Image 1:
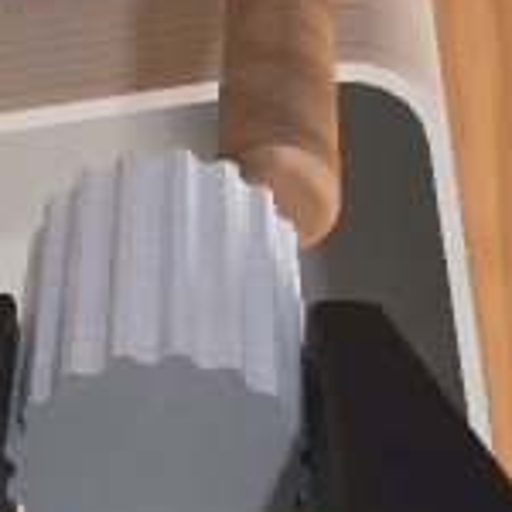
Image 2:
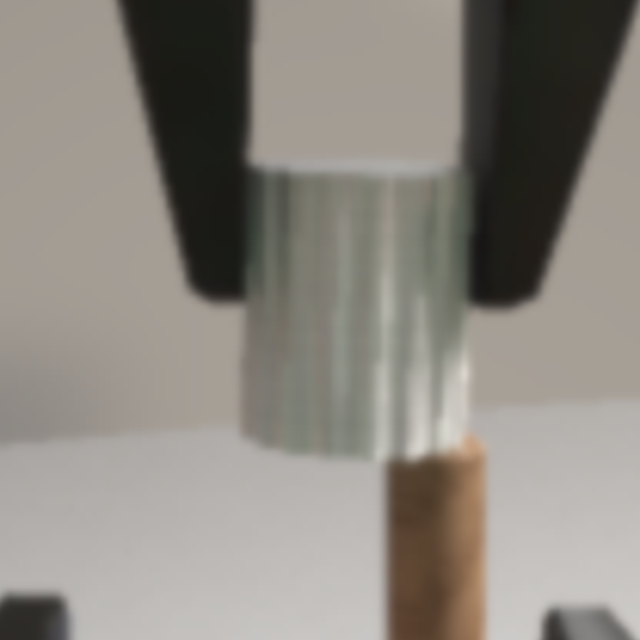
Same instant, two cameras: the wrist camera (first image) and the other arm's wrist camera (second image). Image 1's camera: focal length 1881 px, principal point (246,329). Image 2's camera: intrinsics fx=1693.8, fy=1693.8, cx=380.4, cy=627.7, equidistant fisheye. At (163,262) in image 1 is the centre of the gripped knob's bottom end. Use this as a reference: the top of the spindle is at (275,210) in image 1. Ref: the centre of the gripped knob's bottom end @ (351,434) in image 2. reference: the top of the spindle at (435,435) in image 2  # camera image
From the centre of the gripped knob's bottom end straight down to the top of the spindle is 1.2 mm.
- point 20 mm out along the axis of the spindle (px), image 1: (272,385)
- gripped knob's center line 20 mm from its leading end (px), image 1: (159,450)
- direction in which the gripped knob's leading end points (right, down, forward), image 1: [-0.02, -0.60, 0.80]
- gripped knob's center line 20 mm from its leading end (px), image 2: (359,194)
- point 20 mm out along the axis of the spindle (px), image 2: (433,203)
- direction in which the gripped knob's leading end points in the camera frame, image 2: [-0.03, 0.94, 0.33]
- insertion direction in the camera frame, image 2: [0.01, 0.95, 0.31]
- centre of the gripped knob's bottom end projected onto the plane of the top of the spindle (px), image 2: (351,448)
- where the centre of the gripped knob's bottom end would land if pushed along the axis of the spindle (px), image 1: (164,253)
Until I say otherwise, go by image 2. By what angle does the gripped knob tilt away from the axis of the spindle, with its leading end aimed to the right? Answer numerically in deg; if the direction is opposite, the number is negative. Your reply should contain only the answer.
-3
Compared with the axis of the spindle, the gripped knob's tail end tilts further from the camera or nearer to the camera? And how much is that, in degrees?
nearer, 1°
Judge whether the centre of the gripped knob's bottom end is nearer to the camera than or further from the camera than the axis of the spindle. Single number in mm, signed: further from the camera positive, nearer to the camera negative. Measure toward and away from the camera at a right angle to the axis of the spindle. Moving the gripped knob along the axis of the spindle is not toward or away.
-4.7
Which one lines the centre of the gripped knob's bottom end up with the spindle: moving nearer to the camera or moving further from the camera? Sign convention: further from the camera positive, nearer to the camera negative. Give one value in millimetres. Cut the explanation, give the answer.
4.7
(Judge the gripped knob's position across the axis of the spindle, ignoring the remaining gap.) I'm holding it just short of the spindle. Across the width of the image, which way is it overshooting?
To the left.
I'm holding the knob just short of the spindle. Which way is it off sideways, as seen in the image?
Left.
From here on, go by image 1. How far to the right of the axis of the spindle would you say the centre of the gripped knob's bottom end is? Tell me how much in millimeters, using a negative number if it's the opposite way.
-7.5
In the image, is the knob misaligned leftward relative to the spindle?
Yes
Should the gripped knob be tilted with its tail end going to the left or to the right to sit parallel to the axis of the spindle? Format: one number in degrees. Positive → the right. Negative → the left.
-3
